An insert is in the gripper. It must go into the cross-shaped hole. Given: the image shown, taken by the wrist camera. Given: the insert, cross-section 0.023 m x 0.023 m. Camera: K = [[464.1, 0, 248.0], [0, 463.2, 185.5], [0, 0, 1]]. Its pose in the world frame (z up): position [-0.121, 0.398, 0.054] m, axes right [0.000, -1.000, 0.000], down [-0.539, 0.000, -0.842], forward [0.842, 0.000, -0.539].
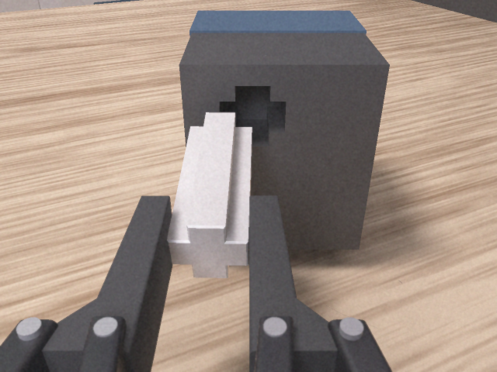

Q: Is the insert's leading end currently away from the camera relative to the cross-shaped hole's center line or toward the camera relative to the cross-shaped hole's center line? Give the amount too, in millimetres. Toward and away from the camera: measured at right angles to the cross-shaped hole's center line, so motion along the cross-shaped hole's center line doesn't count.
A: 5.3 mm away
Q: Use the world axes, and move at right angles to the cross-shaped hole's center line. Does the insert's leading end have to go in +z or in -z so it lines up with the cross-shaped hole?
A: +z
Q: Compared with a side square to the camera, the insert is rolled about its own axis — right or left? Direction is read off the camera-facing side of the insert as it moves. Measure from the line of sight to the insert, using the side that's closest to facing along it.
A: Left
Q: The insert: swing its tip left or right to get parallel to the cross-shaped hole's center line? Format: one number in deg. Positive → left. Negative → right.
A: +1
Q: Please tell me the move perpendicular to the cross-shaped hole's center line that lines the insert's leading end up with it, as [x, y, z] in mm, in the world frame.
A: [0.0, -11.8, 4.7]
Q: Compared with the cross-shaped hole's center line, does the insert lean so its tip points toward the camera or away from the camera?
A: Toward
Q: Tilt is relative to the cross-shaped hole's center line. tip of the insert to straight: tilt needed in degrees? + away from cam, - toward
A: +9°
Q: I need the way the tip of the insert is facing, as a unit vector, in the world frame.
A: [0.99, -0.02, 0.15]
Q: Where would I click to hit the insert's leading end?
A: (221, 137)
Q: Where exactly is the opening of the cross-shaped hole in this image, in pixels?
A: (252, 117)
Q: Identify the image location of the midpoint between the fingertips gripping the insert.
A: (211, 224)
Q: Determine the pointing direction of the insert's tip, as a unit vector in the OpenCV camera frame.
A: [0.02, -0.66, 0.75]
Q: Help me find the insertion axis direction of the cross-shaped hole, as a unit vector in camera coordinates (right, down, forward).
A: [0.00, -0.54, 0.84]
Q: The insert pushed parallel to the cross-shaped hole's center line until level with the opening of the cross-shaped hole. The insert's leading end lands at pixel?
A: (222, 128)
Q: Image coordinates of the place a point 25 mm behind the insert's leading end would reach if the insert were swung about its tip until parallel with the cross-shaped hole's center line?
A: (218, 171)
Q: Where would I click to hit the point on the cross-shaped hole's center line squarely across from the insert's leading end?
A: (252, 126)
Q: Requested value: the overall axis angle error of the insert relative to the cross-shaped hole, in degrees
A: 9
